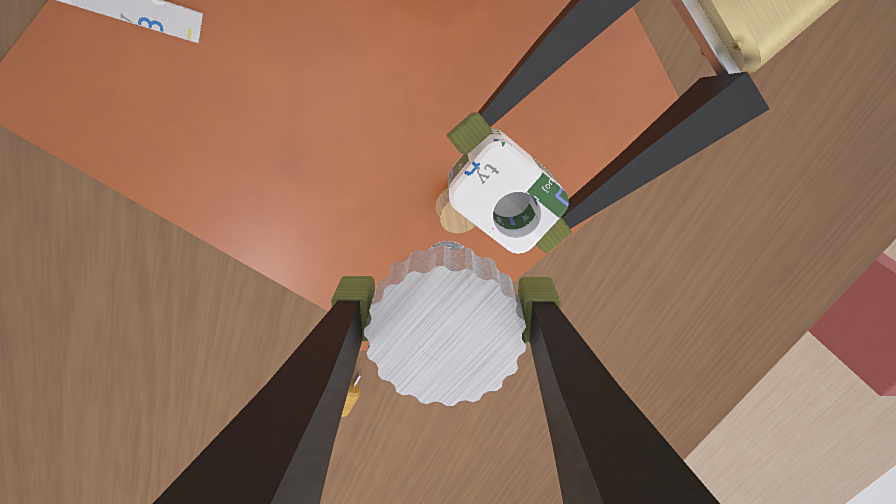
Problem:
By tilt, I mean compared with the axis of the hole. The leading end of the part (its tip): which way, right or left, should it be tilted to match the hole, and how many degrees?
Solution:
Left, 2°
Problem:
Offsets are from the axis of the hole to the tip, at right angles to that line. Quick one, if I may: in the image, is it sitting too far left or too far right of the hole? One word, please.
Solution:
left
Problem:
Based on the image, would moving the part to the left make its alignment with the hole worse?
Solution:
Yes
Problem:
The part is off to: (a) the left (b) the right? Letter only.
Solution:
a
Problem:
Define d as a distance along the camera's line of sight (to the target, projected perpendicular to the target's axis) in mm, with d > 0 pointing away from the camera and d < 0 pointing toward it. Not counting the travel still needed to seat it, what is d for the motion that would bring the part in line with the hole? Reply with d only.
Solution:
-2.5
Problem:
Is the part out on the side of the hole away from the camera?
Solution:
Yes
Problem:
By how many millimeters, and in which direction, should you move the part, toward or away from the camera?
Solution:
2.5 mm toward the camera
